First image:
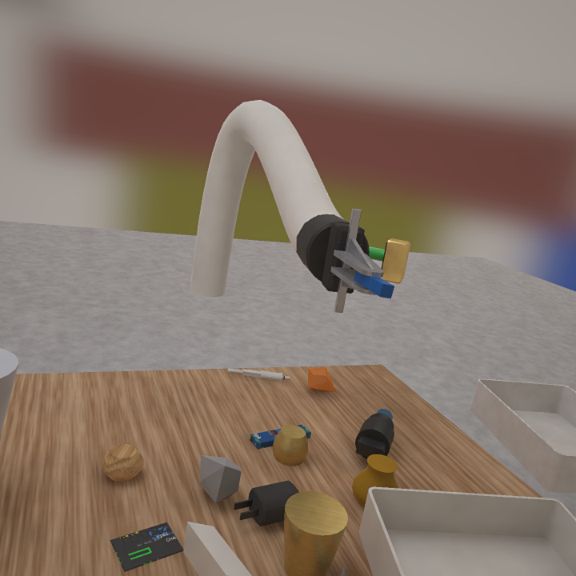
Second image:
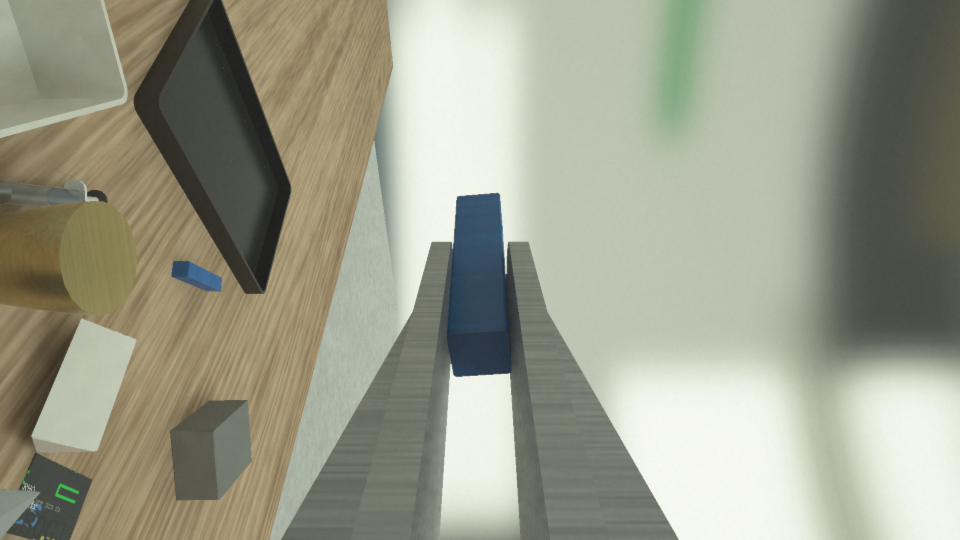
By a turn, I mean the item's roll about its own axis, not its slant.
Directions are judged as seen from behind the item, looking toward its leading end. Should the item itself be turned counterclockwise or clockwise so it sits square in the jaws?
Clockwise

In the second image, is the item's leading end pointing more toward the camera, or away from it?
Away

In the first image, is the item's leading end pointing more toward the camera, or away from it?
Toward
